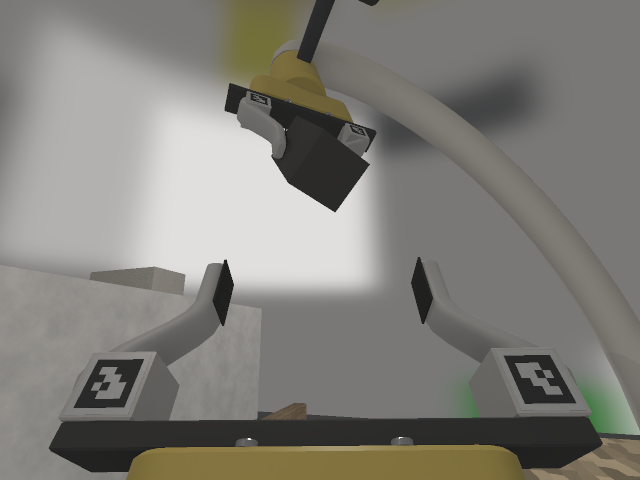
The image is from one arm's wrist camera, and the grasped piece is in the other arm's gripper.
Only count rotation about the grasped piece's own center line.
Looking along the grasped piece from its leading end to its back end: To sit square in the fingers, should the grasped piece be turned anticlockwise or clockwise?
Anticlockwise
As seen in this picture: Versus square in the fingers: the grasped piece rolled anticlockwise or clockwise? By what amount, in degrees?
19 deg clockwise
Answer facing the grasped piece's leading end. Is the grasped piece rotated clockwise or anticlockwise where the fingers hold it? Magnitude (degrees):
19 deg clockwise
